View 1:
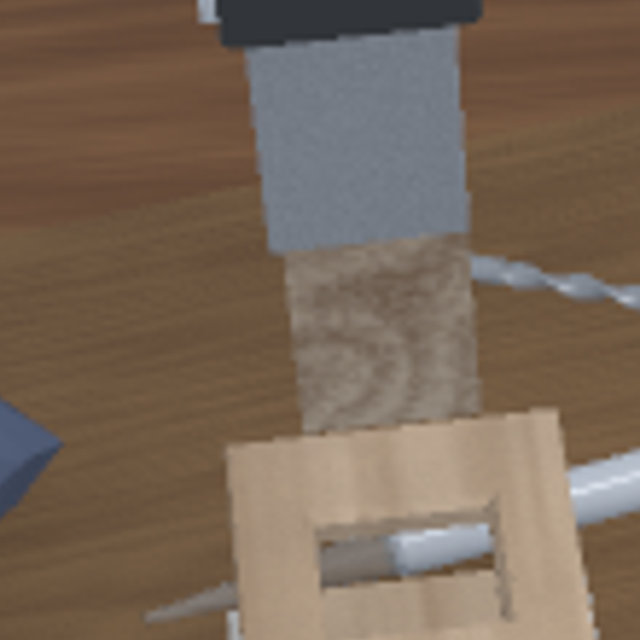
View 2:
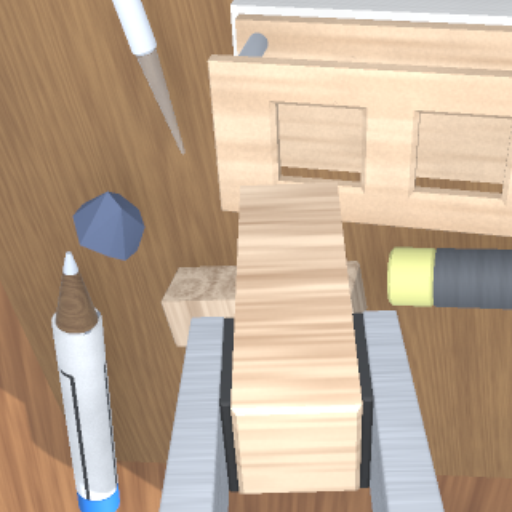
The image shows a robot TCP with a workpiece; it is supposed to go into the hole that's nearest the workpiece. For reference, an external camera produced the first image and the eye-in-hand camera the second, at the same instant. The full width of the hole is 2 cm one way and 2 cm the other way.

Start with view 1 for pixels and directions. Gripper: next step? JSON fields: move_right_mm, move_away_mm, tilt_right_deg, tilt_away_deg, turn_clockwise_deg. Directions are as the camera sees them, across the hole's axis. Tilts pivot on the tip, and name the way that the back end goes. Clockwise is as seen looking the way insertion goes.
{"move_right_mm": 0.2, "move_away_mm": 0.1, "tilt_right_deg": 0, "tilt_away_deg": 13, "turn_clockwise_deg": 0}

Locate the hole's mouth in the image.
[407, 566]

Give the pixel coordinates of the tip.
[384, 357]

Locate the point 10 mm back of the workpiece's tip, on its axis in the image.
[379, 301]

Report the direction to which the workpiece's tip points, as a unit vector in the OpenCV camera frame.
[0.03, 0.66, 0.75]

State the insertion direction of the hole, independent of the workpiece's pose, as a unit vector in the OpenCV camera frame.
[0.05, 0.82, 0.57]

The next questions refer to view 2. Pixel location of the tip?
[290, 222]

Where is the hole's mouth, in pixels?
[318, 149]

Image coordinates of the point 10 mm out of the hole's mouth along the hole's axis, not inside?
[309, 170]

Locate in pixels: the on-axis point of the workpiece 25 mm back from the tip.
[292, 297]

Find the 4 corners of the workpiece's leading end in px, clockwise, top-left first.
[244, 187], [333, 183], [332, 256], [249, 259]

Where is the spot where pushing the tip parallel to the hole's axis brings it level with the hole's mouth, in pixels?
[318, 149]

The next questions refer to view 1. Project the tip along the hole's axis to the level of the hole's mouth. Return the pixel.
[405, 567]

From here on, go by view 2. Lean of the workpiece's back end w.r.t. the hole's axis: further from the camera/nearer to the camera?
nearer

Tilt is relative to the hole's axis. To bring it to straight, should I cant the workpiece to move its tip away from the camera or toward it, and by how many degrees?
Tip toward the camera, 4°
